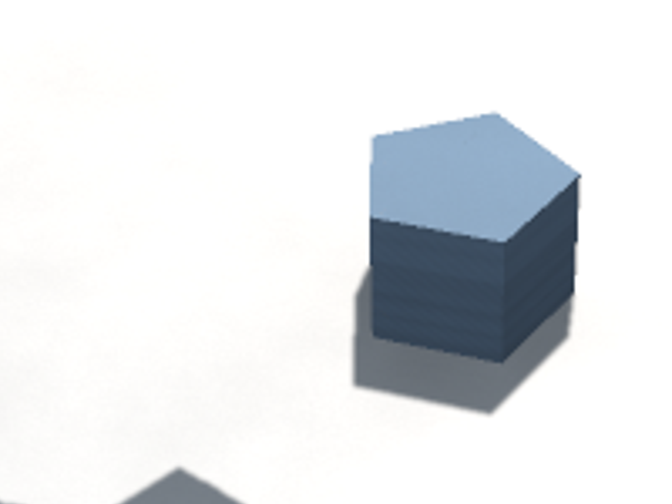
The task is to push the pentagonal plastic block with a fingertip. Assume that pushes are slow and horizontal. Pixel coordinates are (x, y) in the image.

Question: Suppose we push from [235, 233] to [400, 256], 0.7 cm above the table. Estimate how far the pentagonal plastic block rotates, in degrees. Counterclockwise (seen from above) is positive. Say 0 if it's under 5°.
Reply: 0
